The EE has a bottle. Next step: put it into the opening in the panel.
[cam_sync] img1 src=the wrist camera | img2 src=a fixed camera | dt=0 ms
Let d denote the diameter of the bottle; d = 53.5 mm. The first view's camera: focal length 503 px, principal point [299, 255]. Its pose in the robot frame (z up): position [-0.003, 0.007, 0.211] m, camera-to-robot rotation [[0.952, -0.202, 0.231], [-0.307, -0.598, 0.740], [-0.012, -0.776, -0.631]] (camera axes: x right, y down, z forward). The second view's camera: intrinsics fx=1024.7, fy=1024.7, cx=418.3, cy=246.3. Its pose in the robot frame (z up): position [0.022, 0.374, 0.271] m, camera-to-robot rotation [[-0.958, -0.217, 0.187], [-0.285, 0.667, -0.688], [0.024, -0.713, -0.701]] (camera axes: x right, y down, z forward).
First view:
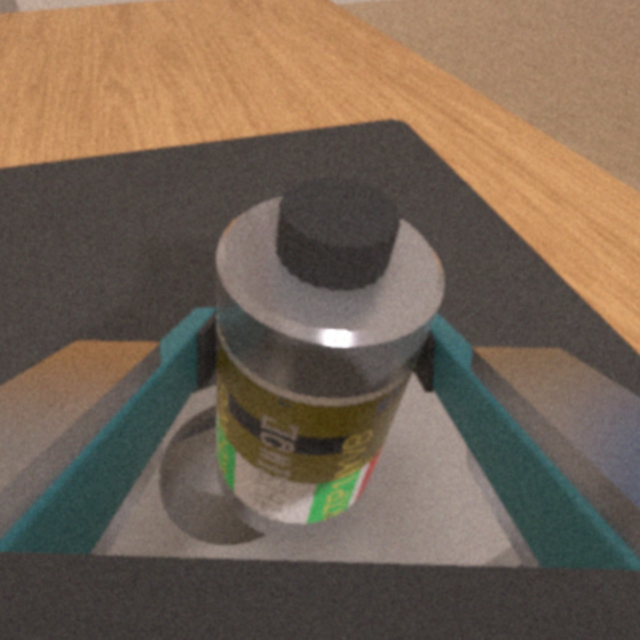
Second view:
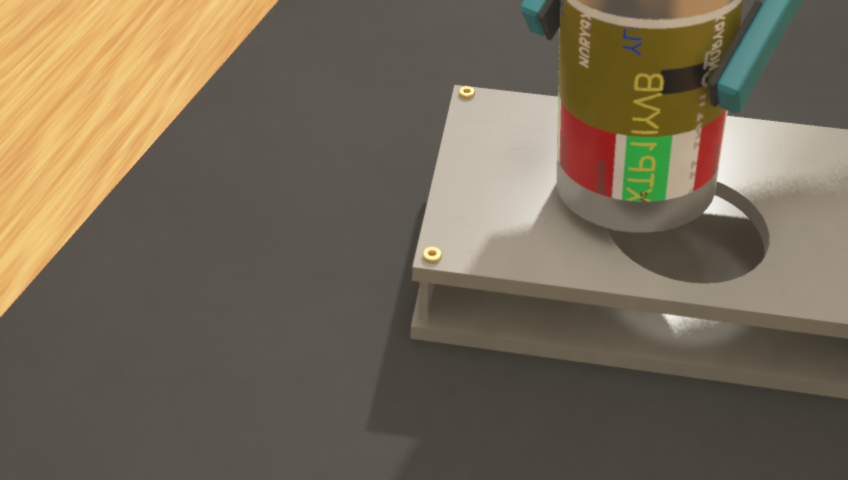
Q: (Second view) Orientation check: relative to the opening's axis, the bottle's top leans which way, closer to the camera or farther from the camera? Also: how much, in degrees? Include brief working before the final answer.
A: Lower end at [634, 187]
50 mm back along its center line: [645, 59]
If it were straight, that would be at [662, 65]
The difference has a component of 3.6 px farther from the camera
At about 1.8 px/mm, that's 3.6 / 1.8 = 2.0 mm
Its top leans asin(2.0 / 50) = 2° that way, so its lower end points closer to the camera
Final answer: Farther, 2°
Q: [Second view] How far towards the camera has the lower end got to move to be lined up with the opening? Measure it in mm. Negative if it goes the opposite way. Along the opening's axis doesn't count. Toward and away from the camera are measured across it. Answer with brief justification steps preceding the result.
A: The second view: lower end at [634, 187], opening at [686, 224]
The first view: lower end at [292, 462], opening at [234, 464]
Let g be the gap along the axis, d the offset away from the second view's camera, and s the offset to the right in the second view
s ≈ -19.9 mm
In the second view it looks 7.9 mm out along the axis: 0.75 g + 0.66 d + 0.02 s = 7.9
In the first view it looks -4.0 mm out along the axis: 0.49 g - 0.87 d - 0.01 s = -4.0
Solving: g = 4.6 mm, d = 7.4 mm
Final answer: +7.4
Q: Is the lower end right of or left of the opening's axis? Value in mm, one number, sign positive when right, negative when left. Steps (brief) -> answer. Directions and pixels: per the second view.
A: Lower end at [634, 187], opening at [686, 224]
Gap along the axis ≈ 4.7 mm
Pushed straight in, it lands at [632, 197]
Its miss has a component of 59.4 px left
Scale that way ≈ 2.99 px/mm
Offset = 59.4 / 2.99 = 19.9 mm
Final answer: -19.9
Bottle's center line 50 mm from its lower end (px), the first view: [308, 376]
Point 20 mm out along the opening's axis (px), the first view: [229, 434]
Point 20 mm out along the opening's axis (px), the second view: [699, 179]
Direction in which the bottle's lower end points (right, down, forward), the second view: [0.07, 0.76, 0.65]
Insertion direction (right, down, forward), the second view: [-0.02, 0.71, 0.70]
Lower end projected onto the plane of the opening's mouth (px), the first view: [292, 468]
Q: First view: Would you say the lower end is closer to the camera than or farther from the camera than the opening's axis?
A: Closer
